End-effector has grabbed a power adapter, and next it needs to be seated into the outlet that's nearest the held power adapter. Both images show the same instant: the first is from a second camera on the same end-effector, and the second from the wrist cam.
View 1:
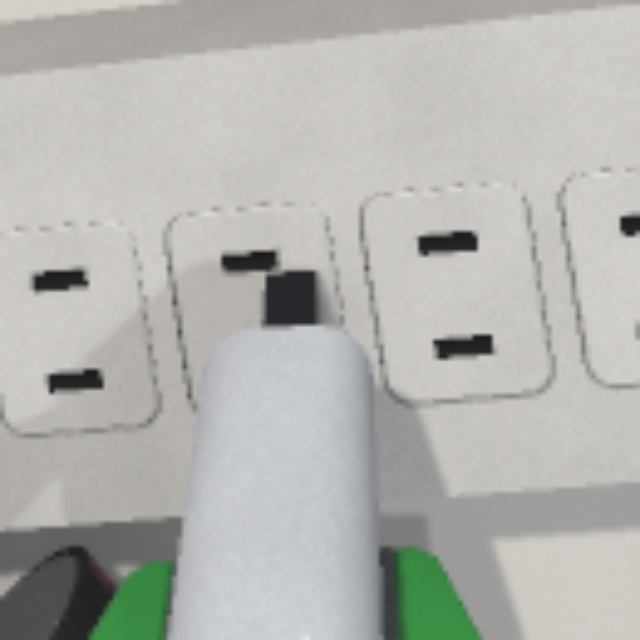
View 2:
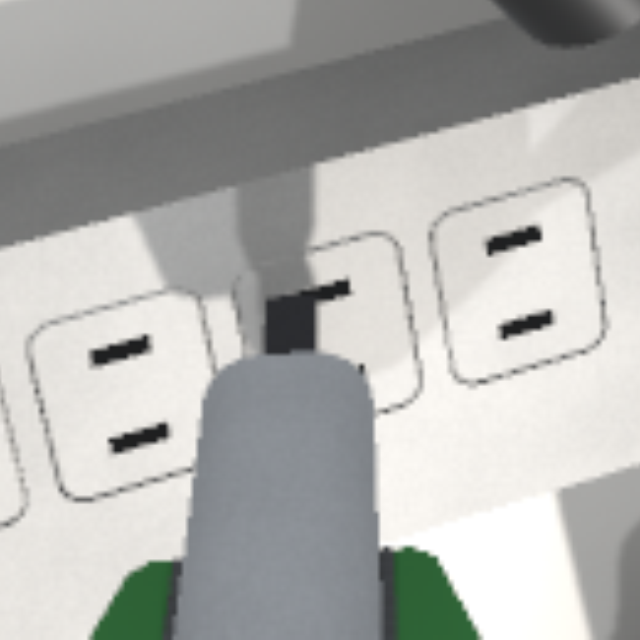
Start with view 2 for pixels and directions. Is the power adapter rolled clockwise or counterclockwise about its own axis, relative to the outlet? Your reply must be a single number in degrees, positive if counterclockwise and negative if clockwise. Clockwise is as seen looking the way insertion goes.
-8
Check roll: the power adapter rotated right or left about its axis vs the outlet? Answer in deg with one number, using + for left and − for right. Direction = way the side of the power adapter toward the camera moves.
-8
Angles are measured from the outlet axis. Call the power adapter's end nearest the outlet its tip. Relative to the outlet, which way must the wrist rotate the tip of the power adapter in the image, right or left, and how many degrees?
Left, 8 degrees
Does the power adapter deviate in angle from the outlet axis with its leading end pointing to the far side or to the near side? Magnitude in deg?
6 deg to the far side
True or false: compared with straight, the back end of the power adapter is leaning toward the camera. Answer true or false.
true
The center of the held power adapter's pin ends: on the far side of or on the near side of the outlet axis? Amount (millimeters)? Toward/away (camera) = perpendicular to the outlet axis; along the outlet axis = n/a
1.0 mm to the near side
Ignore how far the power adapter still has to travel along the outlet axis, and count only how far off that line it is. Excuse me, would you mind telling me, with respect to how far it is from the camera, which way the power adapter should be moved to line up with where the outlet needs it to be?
Farther from the camera
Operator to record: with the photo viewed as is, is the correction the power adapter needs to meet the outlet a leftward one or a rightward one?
Rightward
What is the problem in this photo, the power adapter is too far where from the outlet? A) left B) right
A
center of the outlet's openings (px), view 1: (258, 313)
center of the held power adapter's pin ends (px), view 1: (293, 324)
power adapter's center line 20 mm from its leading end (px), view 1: (287, 455)
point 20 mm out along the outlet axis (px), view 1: (220, 425)
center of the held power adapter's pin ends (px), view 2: (294, 348)
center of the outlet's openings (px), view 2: (329, 337)
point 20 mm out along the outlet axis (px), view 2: (356, 480)
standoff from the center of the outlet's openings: 1.2 mm
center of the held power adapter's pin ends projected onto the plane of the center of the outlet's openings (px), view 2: (292, 340)
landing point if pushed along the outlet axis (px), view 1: (295, 318)
